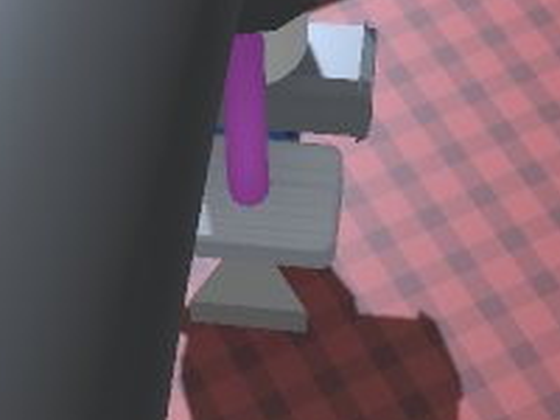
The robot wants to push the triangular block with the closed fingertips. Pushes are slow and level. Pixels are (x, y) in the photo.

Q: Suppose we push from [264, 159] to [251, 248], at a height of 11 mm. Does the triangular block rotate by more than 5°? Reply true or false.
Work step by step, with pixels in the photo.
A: In the photo, it goes mostly down.
The center of mass is at [248, 289].
The push's line passes through the center of mass.
Pushing down, through the center of mass, slides it with almost no turn.
Answer: false
